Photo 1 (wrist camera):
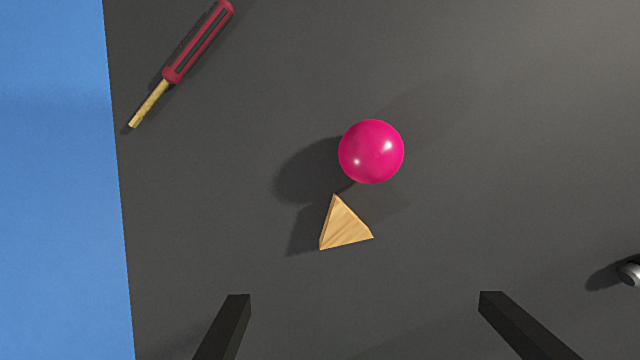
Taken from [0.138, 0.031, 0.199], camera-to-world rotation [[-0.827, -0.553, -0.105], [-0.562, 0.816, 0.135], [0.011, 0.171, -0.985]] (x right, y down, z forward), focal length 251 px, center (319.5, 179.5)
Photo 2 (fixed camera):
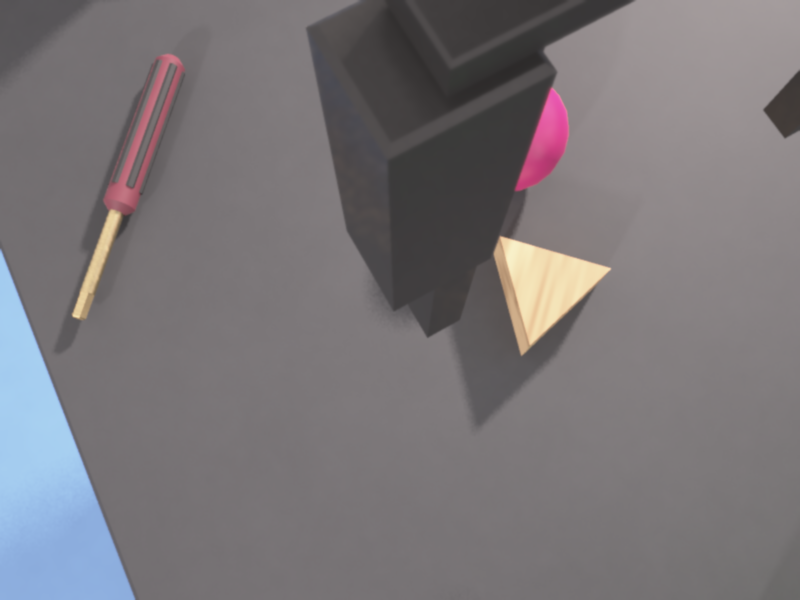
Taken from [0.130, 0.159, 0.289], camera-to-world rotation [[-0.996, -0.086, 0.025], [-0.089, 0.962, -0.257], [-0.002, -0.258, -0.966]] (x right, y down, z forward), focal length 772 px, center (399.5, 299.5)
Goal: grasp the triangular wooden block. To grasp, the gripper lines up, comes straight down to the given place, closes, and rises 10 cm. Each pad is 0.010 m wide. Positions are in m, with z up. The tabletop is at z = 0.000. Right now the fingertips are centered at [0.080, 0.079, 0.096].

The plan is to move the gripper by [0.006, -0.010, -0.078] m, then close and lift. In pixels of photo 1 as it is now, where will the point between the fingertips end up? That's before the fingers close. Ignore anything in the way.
[347, 219]

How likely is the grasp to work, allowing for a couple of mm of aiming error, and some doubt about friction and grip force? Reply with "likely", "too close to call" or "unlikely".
too close to call

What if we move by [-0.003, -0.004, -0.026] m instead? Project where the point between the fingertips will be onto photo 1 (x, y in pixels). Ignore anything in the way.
[364, 267]

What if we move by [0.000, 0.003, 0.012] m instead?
[365, 324]

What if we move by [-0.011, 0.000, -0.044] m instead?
[365, 263]
